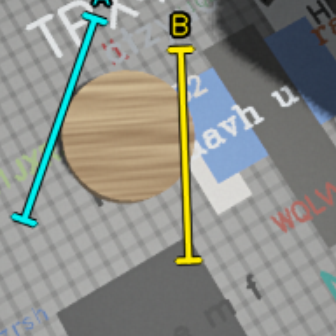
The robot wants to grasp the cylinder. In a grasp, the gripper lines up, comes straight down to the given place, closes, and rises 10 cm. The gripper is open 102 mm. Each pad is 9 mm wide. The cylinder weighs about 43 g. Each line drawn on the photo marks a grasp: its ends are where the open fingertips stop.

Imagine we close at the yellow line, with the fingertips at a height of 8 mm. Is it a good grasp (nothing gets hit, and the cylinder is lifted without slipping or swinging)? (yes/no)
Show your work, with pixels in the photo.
Open fingertips: (188, 260) and (180, 49)
Way in: clear.
The fingers overlap it by 17 mm from their tips.
They meet a corner or a slope.
That's too steep for friction to hold.
Answer: no
